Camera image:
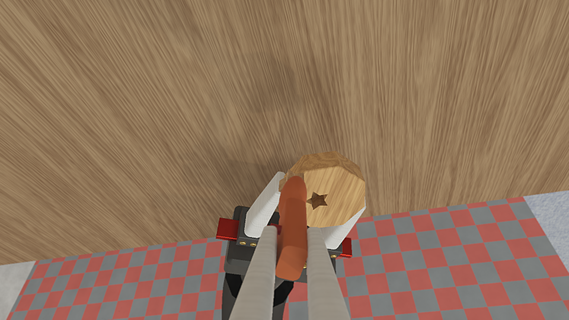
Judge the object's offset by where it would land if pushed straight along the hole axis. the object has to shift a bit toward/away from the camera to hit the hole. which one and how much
away, 19 mm
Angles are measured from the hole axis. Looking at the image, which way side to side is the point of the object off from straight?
Right
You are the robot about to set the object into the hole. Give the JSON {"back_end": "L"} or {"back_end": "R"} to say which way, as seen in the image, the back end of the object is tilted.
{"back_end": "L"}
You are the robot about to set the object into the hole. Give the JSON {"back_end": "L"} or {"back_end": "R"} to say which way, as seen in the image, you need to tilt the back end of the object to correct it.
{"back_end": "R"}
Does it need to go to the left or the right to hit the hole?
right
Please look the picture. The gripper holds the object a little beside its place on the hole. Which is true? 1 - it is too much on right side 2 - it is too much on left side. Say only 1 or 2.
2
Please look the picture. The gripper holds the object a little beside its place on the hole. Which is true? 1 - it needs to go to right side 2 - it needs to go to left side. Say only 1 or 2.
1
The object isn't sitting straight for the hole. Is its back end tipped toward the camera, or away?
Toward
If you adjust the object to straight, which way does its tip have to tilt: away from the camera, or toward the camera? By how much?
Toward the camera, 9 degrees
